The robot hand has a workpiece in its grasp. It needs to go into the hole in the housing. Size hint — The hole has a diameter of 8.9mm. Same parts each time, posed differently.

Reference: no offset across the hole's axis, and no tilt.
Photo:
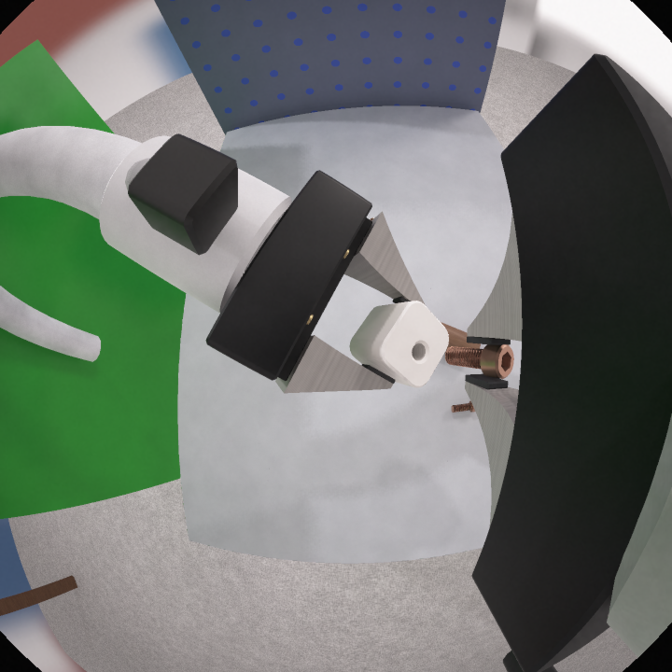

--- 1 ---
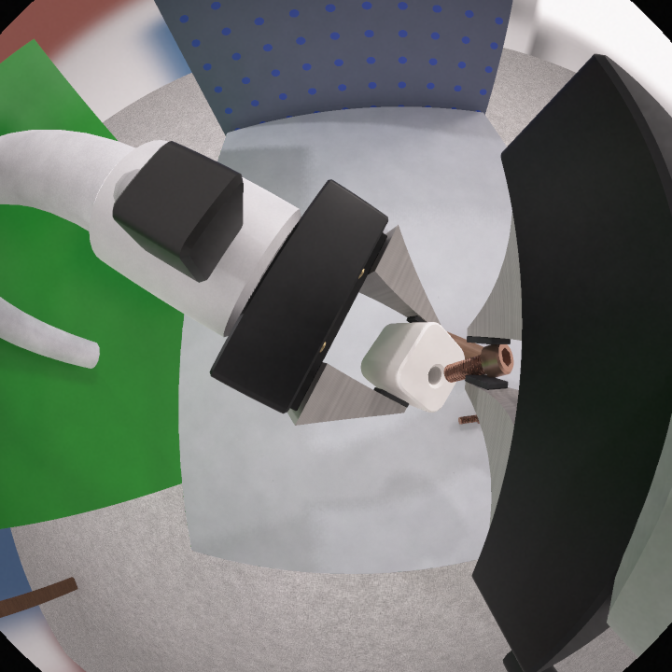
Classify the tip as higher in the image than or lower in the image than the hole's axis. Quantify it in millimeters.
Higher, 2.2 mm
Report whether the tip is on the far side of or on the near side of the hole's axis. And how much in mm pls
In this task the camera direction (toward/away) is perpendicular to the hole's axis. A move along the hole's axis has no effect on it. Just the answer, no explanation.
Near side, 3.8 mm
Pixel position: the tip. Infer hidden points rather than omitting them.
(449, 373)
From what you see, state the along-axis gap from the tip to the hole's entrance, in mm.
11.6 mm

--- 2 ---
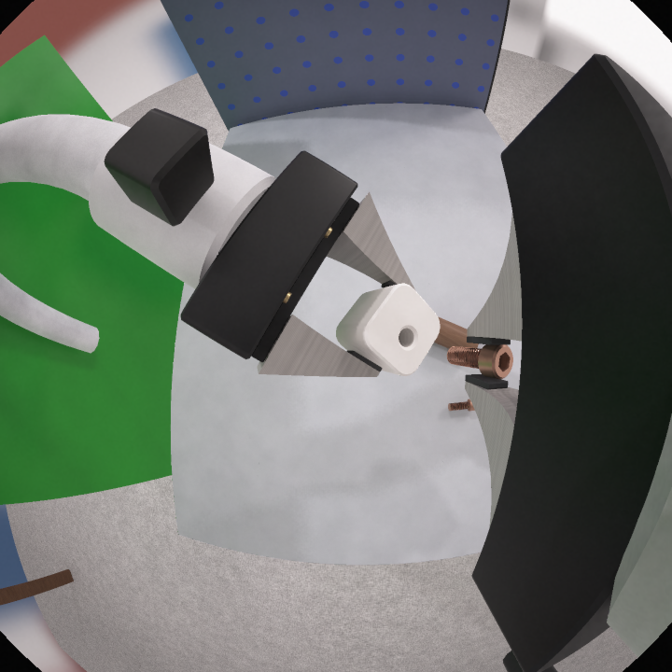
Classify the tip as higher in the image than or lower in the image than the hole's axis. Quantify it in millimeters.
Lower, 6.0 mm
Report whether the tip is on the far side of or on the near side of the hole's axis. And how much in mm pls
Far side, 12.3 mm
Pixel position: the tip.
(453, 355)
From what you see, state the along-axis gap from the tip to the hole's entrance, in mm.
18.0 mm

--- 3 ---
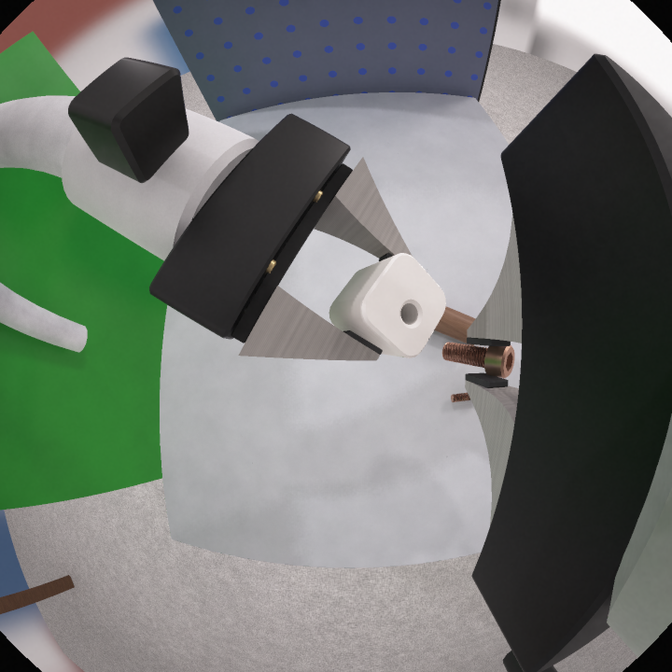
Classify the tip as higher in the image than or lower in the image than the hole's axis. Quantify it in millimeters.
Lower, 15.0 mm
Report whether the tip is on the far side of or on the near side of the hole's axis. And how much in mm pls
Far side, 16.0 mm
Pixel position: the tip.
(447, 351)
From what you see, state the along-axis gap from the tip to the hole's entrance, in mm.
4.7 mm

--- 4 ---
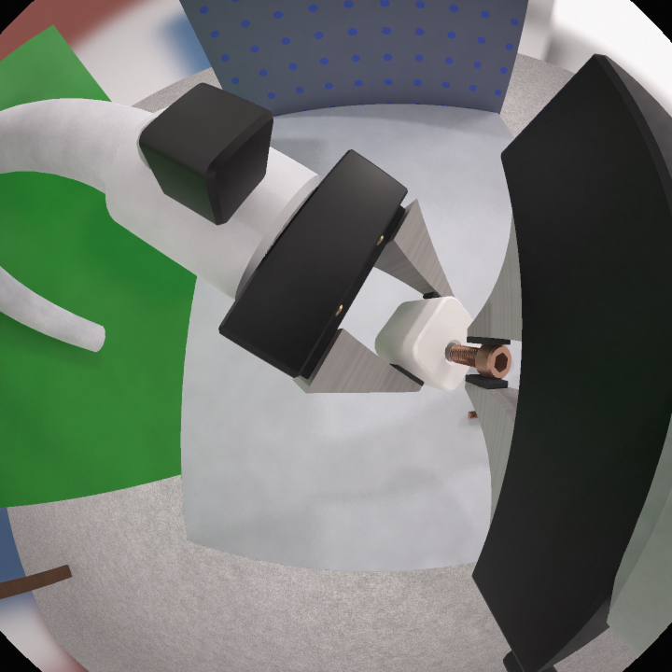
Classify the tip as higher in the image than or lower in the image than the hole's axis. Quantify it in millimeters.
Lower, 0.3 mm
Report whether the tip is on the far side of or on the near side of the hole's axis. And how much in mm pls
Near side, 2.2 mm
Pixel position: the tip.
(456, 353)
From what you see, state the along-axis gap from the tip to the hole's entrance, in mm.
3.8 mm

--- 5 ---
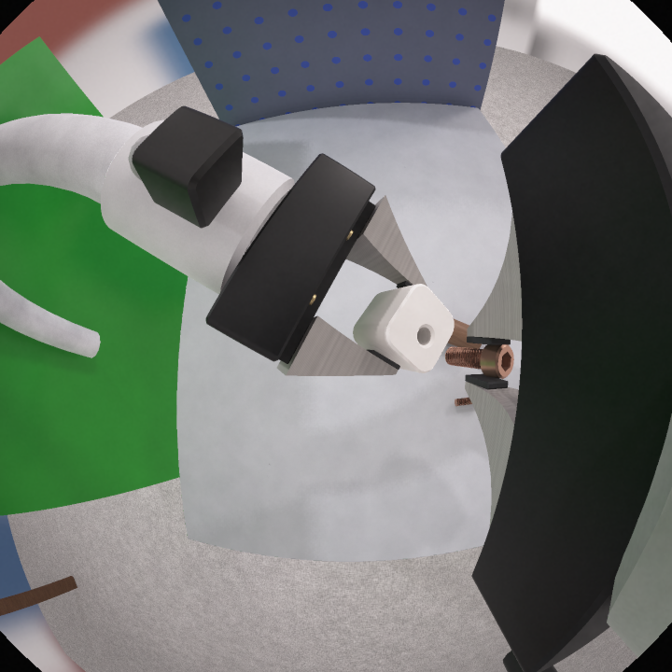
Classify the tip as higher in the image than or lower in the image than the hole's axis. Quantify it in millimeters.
Lower, 8.0 mm
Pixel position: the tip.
(450, 355)
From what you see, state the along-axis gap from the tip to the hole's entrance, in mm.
17.4 mm

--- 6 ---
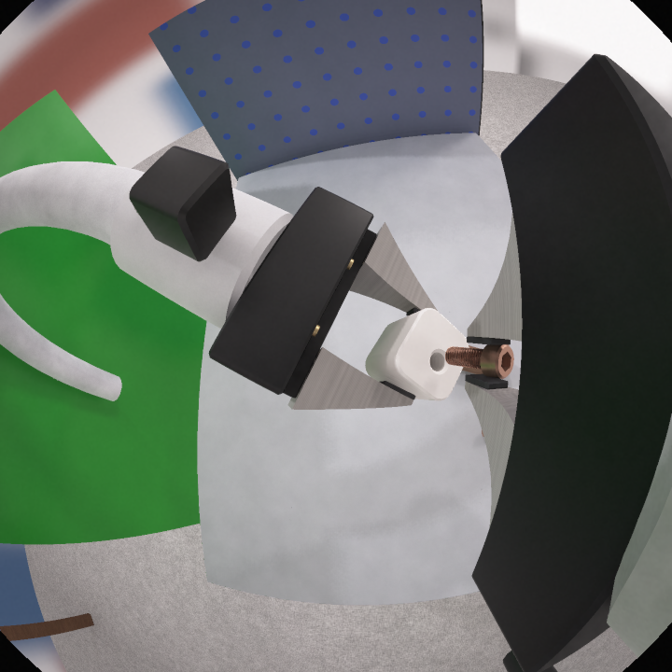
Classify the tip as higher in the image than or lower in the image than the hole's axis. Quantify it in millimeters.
Higher, 1.9 mm
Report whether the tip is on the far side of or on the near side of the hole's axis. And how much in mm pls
Far side, 0.2 mm
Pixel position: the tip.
(450, 355)
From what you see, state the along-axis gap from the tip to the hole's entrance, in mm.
8.5 mm

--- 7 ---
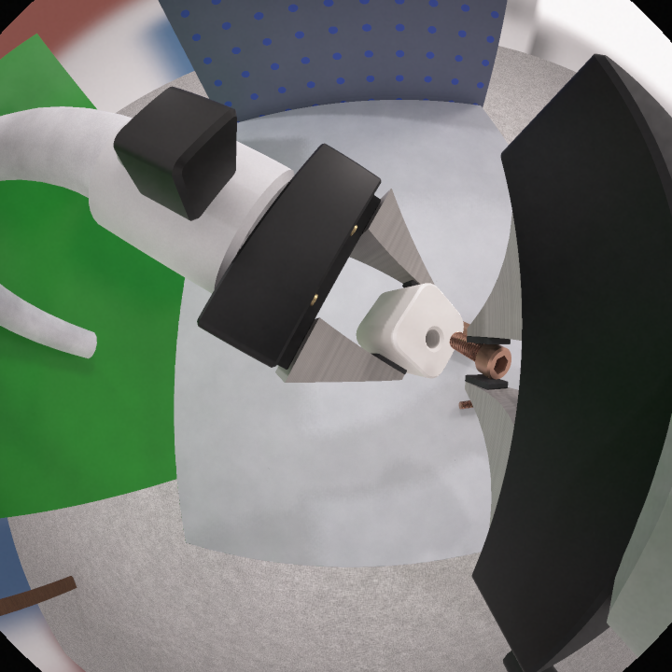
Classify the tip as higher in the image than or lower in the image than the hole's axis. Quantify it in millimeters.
0.0 mm
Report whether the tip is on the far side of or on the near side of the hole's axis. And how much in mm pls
Far side, 4.4 mm
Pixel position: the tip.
(456, 340)
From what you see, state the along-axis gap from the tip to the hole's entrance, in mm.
9.5 mm
